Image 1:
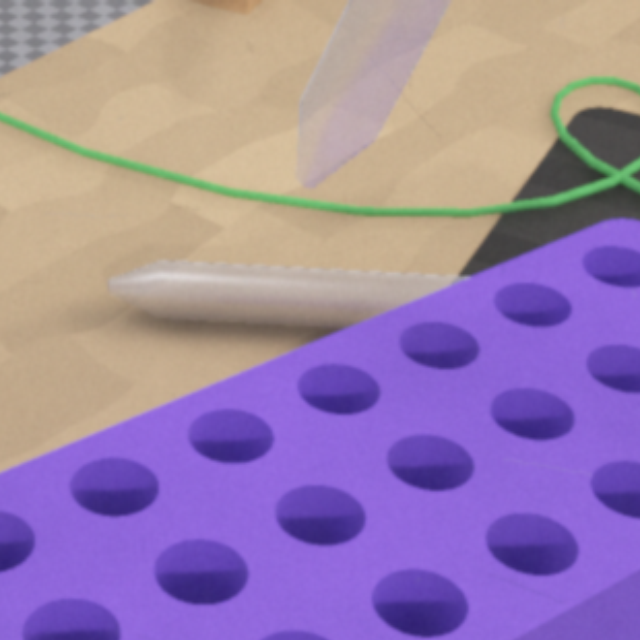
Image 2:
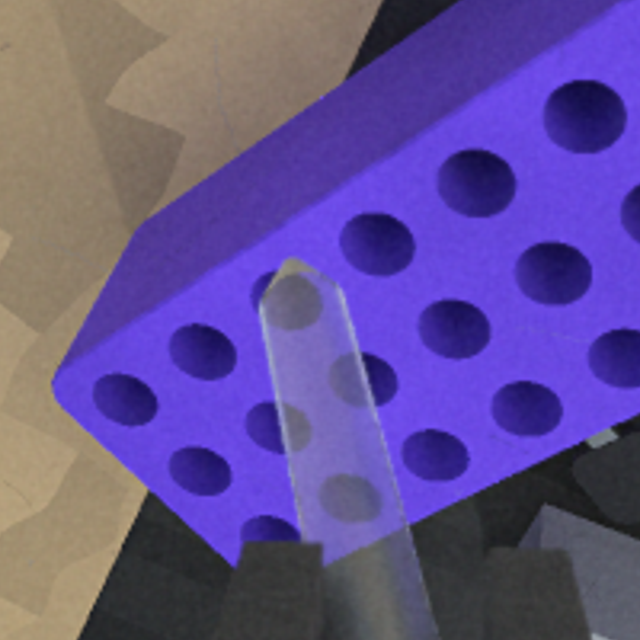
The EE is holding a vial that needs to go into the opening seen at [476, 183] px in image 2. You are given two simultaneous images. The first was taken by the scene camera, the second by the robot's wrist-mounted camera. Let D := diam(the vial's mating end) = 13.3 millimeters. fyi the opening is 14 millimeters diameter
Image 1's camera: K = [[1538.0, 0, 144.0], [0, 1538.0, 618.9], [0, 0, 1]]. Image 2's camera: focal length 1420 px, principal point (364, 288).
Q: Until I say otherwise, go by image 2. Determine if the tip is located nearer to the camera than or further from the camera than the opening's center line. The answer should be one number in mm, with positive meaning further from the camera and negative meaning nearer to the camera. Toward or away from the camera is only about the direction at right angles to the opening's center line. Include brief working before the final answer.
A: Image 2: tip at (292, 265), opening at (476, 183)
Image 1: tip at (305, 181), opening at (439, 345)
Let g be the gap along the axis, d the offset away from image 2's camera, and s the offset to the right in image 2
s ≈ -25.4 mm
In image 2 it looks 18.6 mm out along the axis: 0.52 g + 0.85 d + 0.08 s = 18.6
In image 1 it looks 21.9 mm out along the axis: 0.82 g - 0.57 d - 0.04 s = 21.9
Solving: g = 29.7 mm, d = 6.1 mm
=> 6.1
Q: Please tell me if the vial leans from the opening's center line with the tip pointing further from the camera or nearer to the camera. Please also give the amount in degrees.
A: further, 5°
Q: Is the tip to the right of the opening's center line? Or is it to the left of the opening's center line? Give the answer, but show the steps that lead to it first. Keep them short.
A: Tip at (292, 265), opening at (476, 183)
Gap along the axis ≈ 29.6 mm
Pushed straight in, it lands at (328, 172)
Its miss has a component of 145.1 px to the left
Scale that way ≈ 5.71 px/mm
Offset = 145.1 / 5.71 = 25.4 mm
=> left
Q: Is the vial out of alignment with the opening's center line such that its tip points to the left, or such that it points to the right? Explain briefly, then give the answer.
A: Tip at (292, 265)
50 mm back along its center line: (341, 474)
If it were straight, that would be at (212, 476)
The difference has a component of 123.3 px to the right
At about 7.61 px/mm, that's 123.3 / 7.61 = 16.2 mm
Its back end leans asin(16.2 / 50) = 19° that way, so its tip points to the left
=> left
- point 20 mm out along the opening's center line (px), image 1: (459, 245)
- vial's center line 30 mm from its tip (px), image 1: (393, 13)
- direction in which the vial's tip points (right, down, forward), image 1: [-0.36, 0.63, 0.68]
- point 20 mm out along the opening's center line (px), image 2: (462, 246)
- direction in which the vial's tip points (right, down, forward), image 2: [-0.17, -0.56, 0.81]
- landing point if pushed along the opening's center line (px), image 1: (288, 334)
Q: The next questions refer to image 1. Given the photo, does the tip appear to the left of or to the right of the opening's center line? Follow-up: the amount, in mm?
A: left, 26.0 mm
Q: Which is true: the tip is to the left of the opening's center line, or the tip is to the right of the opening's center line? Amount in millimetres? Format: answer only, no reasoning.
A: left, 26.0 mm
